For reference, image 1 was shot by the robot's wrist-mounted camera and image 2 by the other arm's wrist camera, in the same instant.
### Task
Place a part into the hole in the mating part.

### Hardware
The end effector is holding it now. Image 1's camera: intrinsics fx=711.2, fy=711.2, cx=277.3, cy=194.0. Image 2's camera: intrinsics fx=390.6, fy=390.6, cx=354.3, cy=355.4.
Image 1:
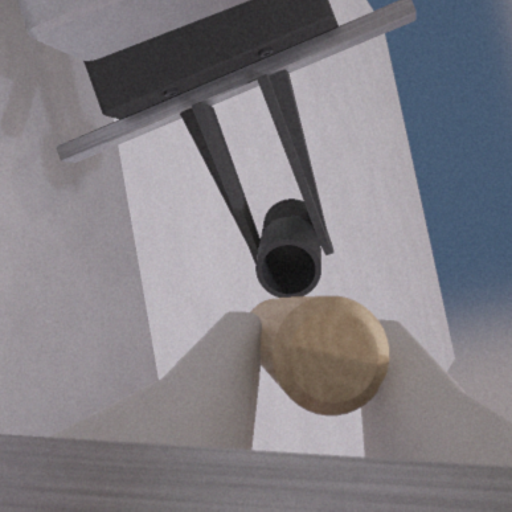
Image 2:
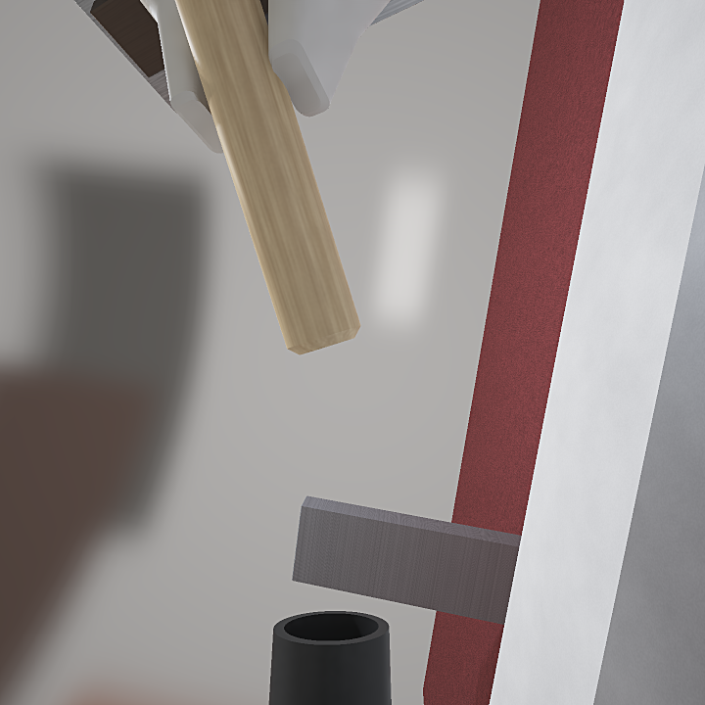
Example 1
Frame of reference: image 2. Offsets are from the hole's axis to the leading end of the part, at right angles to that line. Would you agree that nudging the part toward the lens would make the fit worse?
Yes
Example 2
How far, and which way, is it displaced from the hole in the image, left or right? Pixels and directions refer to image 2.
1.9 mm left
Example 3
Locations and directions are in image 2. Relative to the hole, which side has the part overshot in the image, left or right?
Left
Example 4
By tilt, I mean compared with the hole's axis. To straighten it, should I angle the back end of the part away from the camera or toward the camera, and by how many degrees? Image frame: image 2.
Away from the camera, 22.8 degrees
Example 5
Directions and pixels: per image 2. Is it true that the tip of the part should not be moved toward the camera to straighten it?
No
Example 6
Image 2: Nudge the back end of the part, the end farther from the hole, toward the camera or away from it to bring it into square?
Away from it
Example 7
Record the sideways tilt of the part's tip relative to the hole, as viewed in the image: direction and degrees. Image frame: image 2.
Right, 18.5°
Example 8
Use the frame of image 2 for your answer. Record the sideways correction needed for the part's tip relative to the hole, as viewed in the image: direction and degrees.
Left, 18.5°
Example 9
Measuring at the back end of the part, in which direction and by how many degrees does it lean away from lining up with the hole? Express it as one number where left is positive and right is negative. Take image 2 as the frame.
+18.5°
